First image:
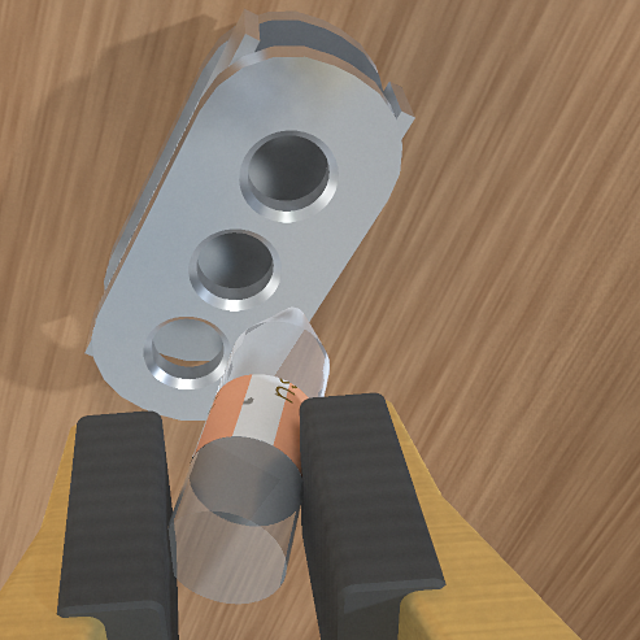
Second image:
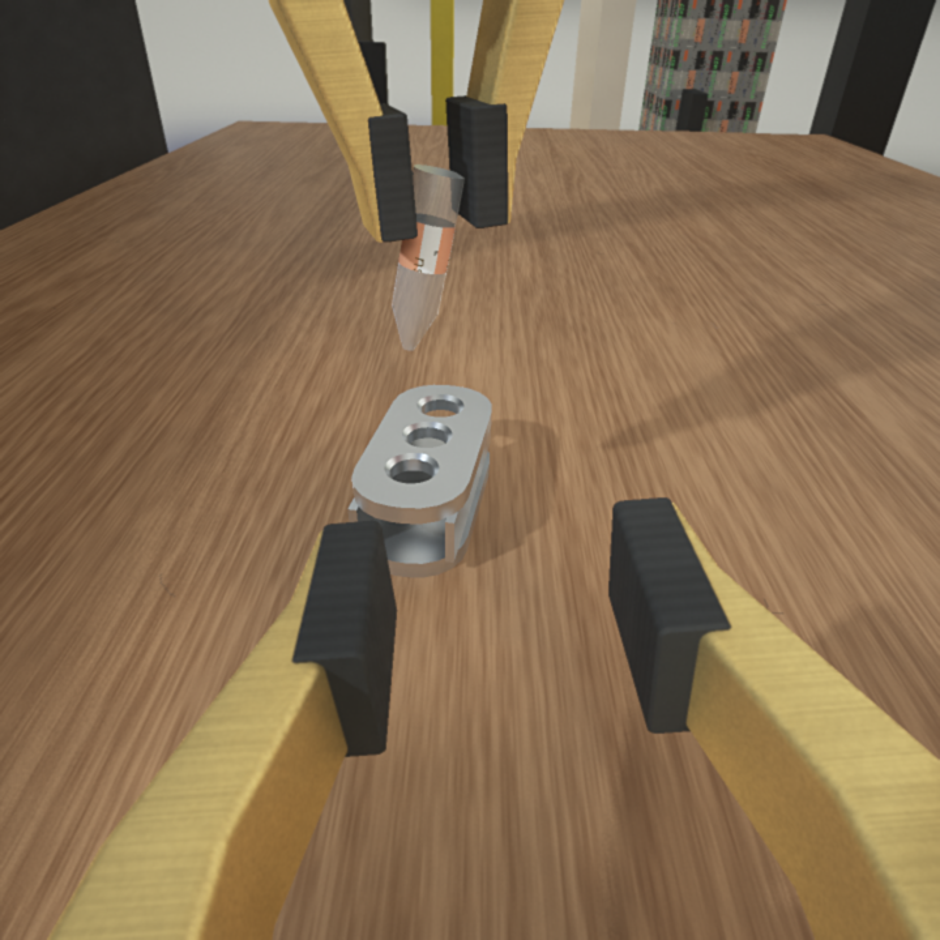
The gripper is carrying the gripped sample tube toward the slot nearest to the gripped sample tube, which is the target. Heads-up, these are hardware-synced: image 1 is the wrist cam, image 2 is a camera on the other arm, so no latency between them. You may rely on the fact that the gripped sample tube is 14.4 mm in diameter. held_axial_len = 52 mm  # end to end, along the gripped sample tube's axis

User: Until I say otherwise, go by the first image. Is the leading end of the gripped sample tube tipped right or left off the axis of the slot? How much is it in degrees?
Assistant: Right, 12 degrees

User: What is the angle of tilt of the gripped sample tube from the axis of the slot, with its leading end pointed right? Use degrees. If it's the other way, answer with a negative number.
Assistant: 12

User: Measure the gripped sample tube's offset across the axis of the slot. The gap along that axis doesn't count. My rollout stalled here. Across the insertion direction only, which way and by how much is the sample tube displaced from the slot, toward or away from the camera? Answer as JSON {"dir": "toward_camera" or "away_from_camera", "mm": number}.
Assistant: {"dir": "away_from_camera", "mm": 5}

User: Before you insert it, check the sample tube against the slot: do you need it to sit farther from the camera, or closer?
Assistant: Closer
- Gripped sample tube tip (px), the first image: x=293, y=317
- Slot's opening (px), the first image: x=288, y=177
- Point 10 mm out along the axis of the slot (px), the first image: x=291, y=200
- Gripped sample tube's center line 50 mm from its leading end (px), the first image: x=227, y=544
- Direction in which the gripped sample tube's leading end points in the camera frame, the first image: [0.23, -0.54, 0.81]
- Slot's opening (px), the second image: x=412, y=467
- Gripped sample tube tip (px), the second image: x=408, y=348
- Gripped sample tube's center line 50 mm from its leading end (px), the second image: x=438, y=180
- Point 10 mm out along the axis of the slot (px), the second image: x=411, y=443
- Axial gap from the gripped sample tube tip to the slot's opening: 4.2 cm
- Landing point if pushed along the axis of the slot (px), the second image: x=412, y=459
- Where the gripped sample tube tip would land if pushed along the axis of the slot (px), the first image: x=282, y=201
